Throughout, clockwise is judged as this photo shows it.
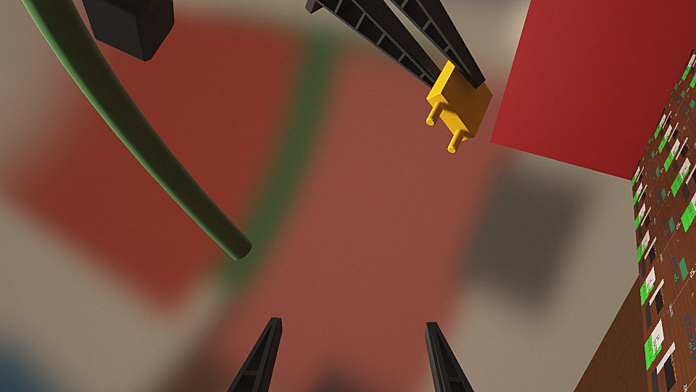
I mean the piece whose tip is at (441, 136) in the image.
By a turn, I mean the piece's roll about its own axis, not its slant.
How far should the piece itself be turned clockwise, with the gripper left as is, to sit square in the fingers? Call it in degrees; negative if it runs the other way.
-18
